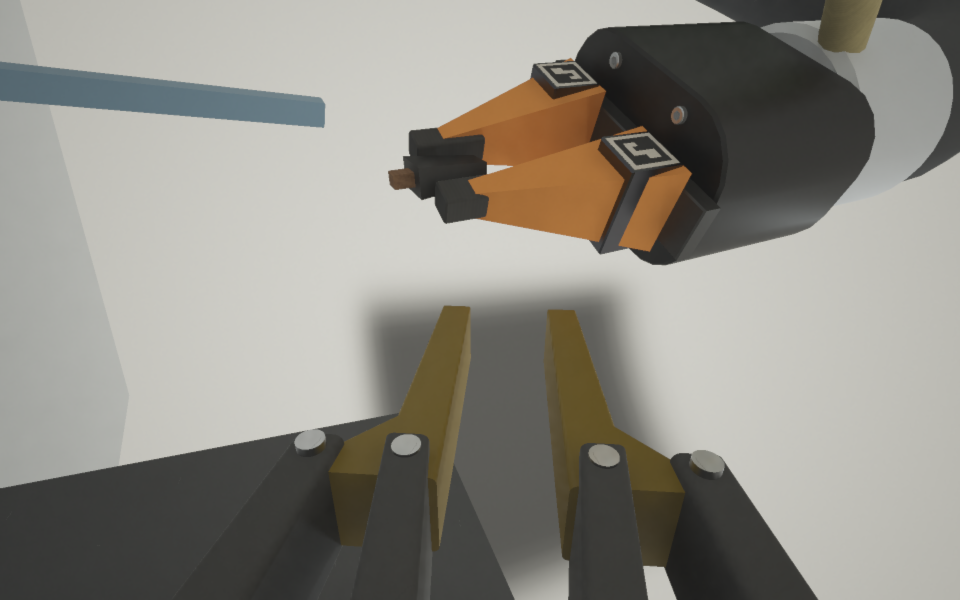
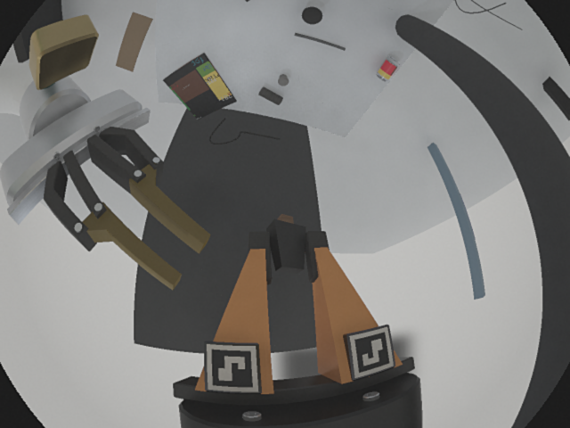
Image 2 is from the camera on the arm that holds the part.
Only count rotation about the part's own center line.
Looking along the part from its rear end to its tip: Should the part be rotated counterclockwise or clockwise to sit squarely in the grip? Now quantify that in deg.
counterclockwise, 23°
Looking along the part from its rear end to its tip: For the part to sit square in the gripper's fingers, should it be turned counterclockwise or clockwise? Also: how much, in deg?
counterclockwise, 23°
